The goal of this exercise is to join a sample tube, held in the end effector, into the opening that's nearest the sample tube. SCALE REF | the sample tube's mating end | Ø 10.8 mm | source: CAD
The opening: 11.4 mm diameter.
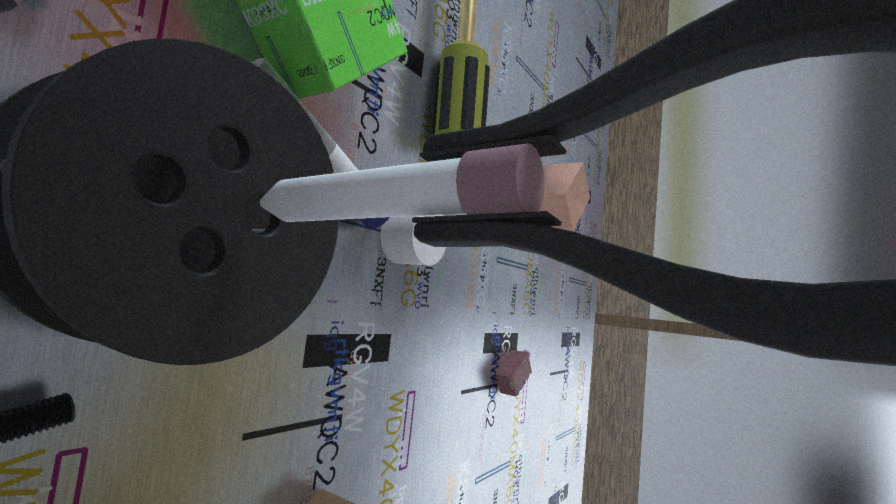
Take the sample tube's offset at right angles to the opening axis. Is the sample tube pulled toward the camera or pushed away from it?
pulled

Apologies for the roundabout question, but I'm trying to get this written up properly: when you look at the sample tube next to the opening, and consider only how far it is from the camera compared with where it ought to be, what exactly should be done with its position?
Move it farther from the camera

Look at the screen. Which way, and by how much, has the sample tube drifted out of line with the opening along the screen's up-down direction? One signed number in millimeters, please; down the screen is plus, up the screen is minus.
-3.2 mm

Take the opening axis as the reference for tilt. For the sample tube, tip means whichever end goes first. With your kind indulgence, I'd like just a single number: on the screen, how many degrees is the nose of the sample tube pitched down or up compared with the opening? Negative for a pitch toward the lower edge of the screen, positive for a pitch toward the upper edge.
-1.7°

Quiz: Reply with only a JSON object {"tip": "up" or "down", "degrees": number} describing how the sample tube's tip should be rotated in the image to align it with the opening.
{"tip": "up", "degrees": 1.7}

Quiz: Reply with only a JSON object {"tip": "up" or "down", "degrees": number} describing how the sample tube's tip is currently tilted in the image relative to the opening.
{"tip": "down", "degrees": 1.7}
